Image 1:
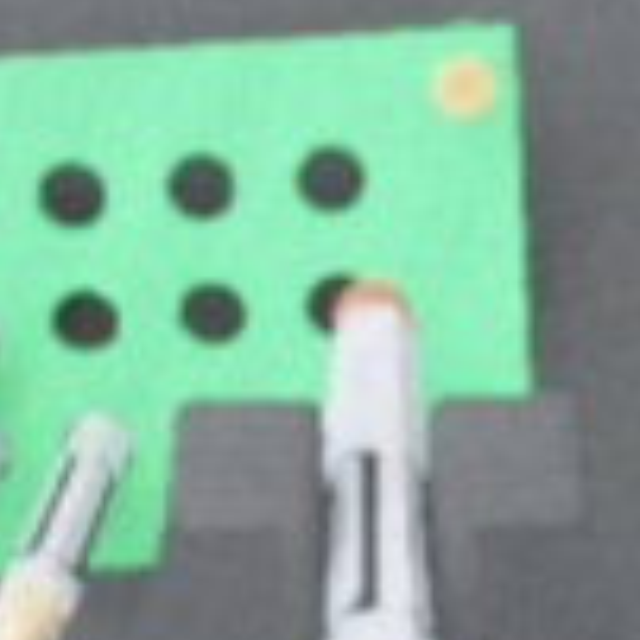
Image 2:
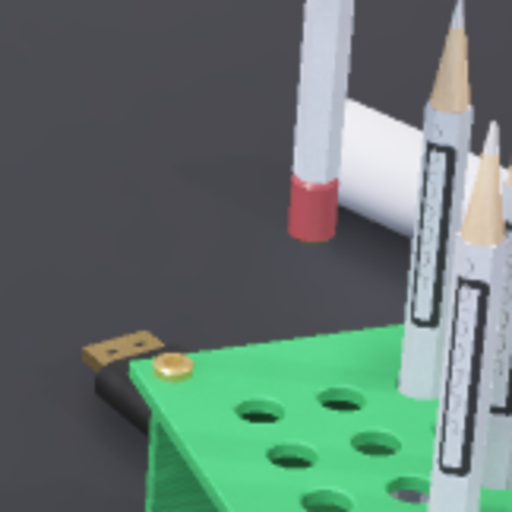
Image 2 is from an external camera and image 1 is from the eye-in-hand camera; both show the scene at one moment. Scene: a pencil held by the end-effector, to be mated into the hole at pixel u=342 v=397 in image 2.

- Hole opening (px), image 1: (340, 308)
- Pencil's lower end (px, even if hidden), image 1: (375, 313)
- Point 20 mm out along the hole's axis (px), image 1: (338, 355)
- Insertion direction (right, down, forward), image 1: [0.01, -0.29, 0.96]
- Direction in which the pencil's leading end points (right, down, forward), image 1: [0.01, -0.29, 0.96]
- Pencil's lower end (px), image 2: (311, 236)
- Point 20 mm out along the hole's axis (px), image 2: (351, 286)
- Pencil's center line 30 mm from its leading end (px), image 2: (325, 60)
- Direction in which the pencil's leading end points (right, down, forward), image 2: [-0.08, 0.91, 0.40]
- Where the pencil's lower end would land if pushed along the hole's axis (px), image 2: (298, 390)
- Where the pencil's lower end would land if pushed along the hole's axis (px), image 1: (374, 254)

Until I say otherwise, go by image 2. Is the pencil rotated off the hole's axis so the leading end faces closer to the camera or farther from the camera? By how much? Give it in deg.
0°

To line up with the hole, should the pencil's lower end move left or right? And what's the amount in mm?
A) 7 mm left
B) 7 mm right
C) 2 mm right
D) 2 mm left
B

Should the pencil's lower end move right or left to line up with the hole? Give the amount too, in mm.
Right, 7 mm

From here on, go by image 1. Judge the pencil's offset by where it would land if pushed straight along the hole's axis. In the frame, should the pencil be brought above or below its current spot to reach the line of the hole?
Below

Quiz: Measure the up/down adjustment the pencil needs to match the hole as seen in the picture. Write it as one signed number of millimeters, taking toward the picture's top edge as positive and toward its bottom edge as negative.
-6 mm
